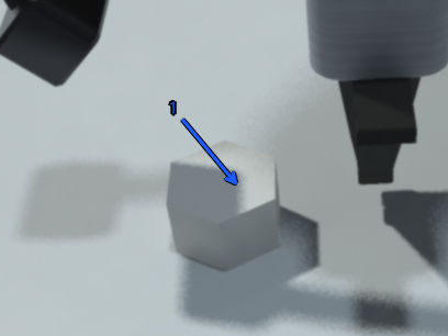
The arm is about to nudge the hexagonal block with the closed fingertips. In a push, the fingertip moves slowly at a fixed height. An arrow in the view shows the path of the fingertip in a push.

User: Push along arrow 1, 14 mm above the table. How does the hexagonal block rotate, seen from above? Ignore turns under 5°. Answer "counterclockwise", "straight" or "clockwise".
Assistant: clockwise
